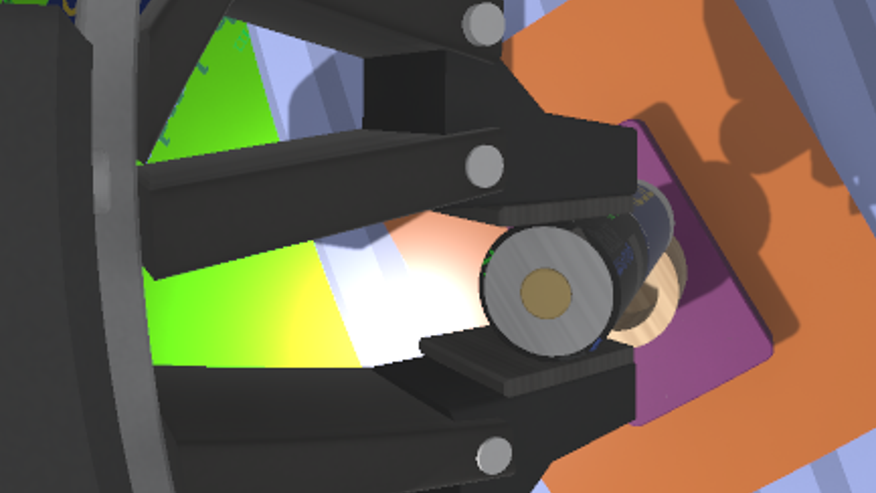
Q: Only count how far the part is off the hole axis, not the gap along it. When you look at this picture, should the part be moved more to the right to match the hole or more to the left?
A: left
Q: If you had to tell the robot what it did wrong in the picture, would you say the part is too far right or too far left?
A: I'd say it's too far right.
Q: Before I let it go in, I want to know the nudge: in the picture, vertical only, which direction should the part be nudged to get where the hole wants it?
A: Down
